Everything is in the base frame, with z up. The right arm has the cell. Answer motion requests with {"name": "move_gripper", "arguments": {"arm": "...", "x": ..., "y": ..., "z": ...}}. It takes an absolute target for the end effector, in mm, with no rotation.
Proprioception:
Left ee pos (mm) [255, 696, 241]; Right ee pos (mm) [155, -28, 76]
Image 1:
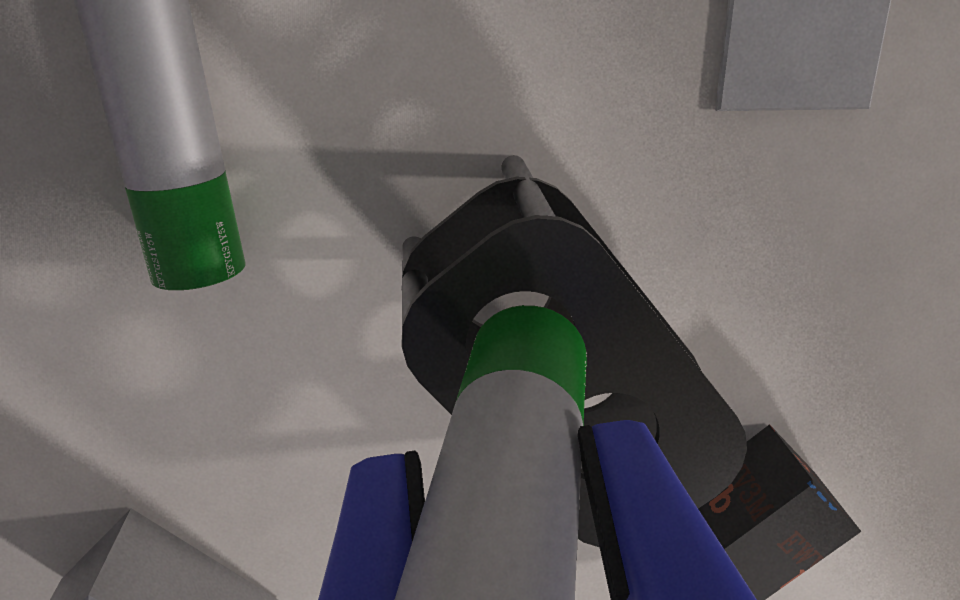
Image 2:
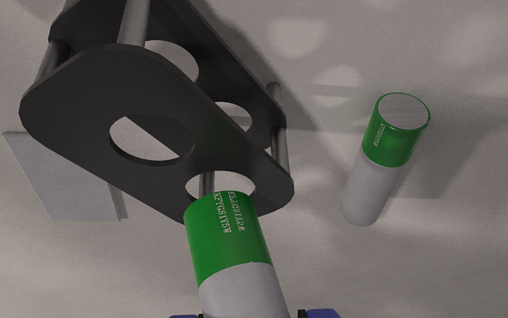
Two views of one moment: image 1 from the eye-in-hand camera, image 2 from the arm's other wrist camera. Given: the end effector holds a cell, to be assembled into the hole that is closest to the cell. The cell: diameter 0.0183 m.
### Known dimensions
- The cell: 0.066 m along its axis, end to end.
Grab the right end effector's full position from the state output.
[155, -28, 76]
